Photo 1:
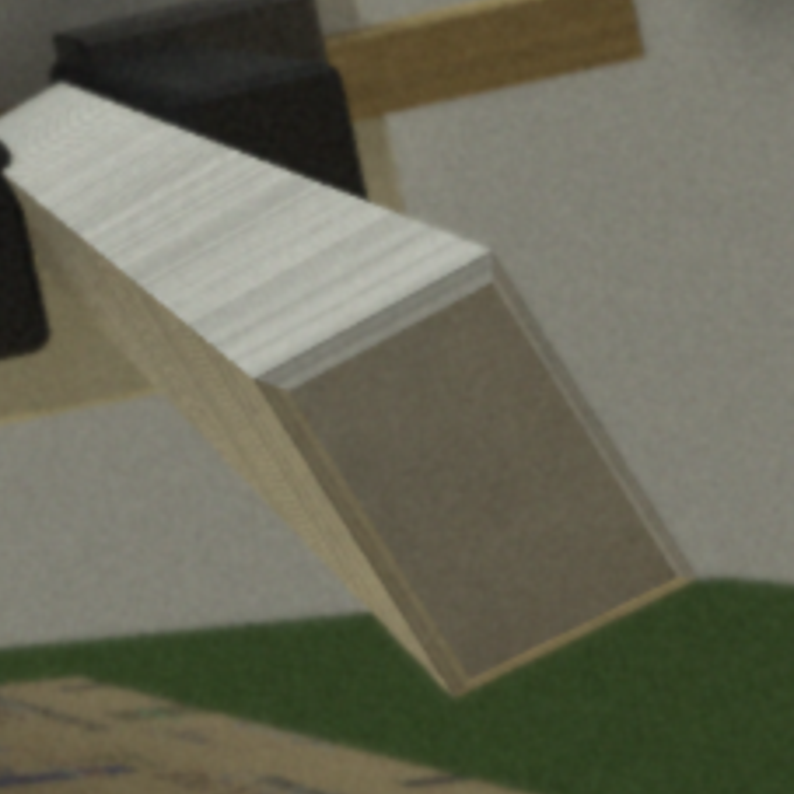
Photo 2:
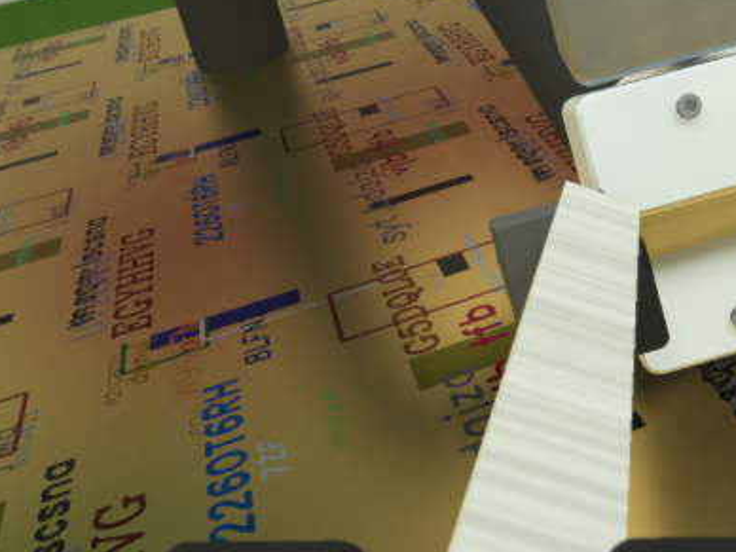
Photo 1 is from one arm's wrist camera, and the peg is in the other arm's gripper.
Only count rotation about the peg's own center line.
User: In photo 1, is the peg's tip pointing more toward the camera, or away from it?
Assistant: Toward
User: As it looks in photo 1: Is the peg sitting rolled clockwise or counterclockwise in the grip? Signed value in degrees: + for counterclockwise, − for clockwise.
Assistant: 19
